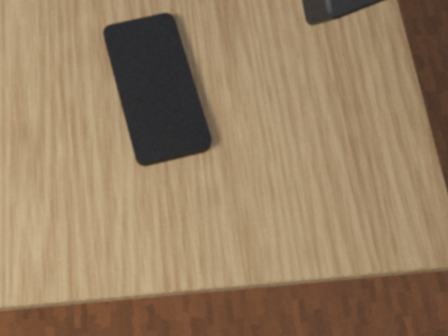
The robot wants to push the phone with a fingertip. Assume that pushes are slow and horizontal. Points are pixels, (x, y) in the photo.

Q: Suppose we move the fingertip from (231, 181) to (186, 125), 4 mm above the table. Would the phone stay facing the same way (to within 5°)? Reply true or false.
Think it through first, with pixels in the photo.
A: In the photo, it goes mostly up.
The center of mass is at (155, 86).
The push's line passes through the center of mass.
Pushing up, through the center of mass, slides it with almost no turn.
Answer: true
